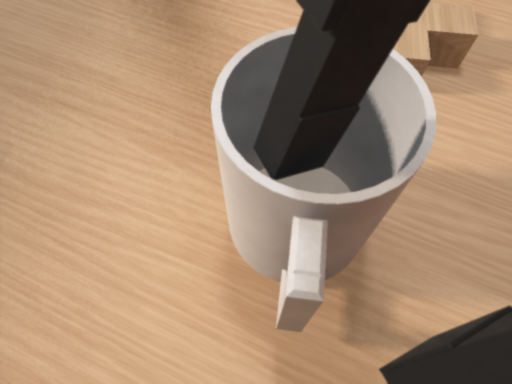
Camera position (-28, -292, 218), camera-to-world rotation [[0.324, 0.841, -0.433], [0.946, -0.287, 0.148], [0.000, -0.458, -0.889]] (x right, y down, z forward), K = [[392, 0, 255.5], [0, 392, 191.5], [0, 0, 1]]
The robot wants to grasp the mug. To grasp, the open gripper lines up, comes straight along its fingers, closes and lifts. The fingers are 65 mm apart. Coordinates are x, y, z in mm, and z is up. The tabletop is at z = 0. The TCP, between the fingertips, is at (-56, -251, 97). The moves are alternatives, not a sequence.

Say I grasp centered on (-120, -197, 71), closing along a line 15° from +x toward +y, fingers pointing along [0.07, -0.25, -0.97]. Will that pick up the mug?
No

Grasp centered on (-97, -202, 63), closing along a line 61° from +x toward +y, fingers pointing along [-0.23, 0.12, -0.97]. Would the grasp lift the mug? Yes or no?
Yes

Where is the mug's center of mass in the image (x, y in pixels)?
(303, 192)

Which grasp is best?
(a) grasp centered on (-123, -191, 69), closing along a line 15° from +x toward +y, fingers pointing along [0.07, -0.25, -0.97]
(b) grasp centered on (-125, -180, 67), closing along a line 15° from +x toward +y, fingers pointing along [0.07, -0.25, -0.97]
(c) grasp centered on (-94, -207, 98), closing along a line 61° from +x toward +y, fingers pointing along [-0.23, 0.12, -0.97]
(c)

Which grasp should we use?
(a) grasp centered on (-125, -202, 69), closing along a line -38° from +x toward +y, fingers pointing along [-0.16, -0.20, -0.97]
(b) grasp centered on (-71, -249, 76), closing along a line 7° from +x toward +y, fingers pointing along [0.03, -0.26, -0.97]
(b)

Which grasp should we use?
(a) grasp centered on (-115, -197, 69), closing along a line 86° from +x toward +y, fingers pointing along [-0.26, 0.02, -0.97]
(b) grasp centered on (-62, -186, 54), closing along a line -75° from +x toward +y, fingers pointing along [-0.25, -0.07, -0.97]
(a)

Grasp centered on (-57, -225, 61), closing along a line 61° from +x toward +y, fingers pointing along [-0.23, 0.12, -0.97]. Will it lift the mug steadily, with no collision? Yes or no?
No

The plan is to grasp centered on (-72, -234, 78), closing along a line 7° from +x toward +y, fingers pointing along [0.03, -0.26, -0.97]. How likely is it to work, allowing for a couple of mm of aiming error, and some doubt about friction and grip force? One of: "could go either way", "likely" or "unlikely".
likely
